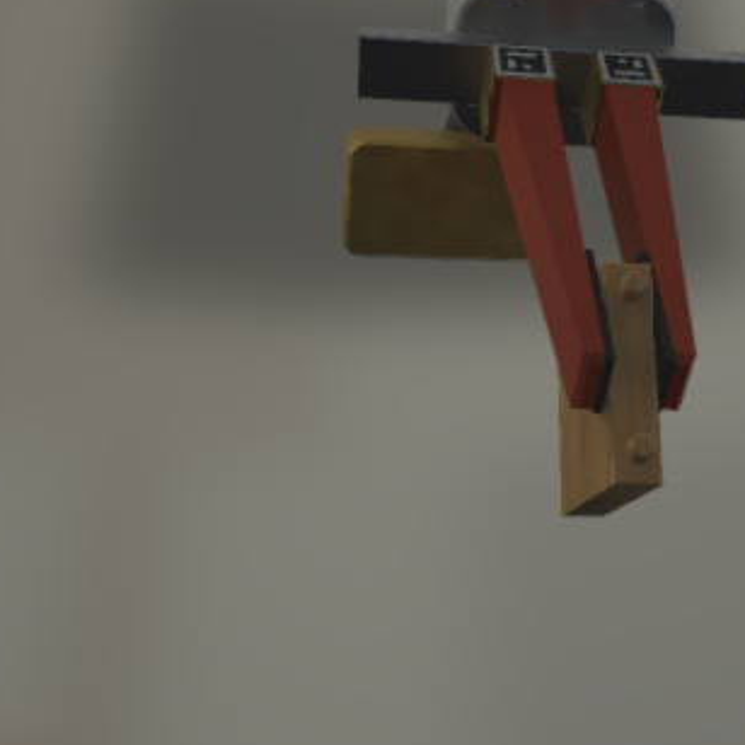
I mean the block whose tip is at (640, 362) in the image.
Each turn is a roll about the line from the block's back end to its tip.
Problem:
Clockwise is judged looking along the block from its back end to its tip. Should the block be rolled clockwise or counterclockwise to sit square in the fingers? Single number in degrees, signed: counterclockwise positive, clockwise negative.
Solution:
0
